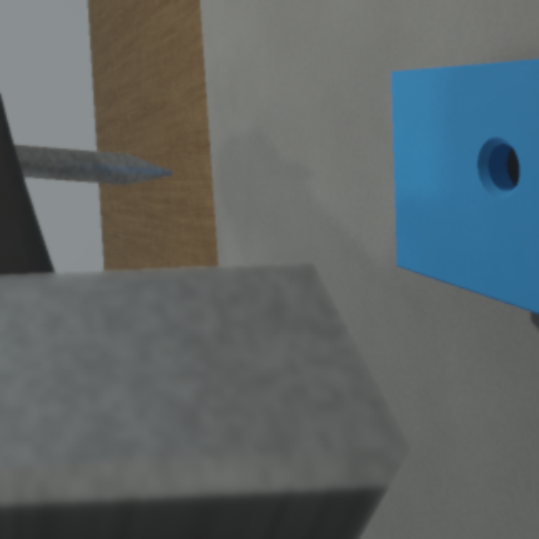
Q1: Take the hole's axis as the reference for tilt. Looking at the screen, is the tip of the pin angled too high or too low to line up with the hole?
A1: Too low
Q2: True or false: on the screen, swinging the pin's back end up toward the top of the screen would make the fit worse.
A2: True
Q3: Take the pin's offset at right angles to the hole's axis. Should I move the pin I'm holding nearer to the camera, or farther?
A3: I should move it nearer.
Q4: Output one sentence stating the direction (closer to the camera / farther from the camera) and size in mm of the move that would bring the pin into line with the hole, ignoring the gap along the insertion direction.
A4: Move it 8.2 mm closer to the camera.
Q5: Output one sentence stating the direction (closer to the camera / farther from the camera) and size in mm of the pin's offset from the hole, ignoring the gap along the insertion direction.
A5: The pin is 8.2 mm farther from the camera.
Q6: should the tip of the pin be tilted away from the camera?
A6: no
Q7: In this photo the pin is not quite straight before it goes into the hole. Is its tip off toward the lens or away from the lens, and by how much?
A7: Away from the lens, 6°
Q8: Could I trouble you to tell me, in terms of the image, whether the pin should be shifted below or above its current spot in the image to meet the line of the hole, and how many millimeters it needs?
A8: Below, 1.4 mm
